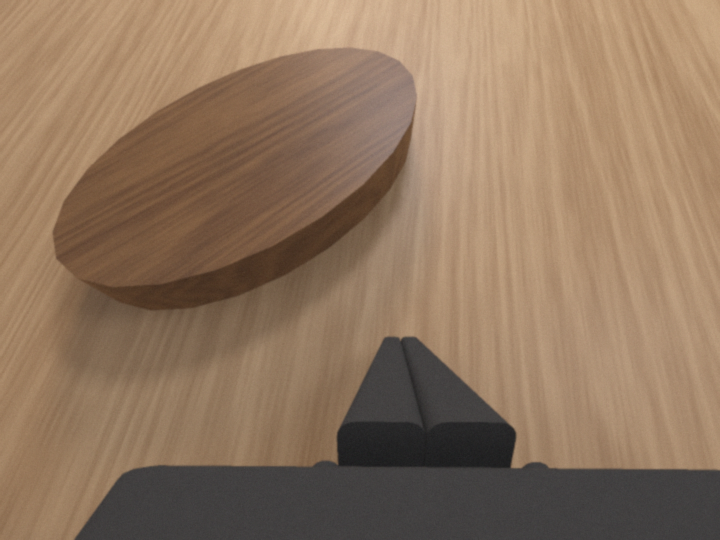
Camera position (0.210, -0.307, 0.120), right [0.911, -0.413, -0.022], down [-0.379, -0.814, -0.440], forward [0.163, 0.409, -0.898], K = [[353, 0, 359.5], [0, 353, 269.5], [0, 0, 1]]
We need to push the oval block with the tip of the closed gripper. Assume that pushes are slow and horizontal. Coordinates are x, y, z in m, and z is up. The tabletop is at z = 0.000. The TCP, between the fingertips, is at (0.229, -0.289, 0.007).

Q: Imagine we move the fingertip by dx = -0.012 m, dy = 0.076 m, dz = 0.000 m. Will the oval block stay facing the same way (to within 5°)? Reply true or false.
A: true

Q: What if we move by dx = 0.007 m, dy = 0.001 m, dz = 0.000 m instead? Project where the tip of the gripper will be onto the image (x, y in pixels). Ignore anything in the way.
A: (418, 343)

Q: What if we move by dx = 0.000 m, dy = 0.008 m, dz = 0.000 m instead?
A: (388, 334)

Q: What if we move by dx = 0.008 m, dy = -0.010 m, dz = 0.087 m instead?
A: (606, 205)

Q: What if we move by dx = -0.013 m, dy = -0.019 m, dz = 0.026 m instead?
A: (397, 432)
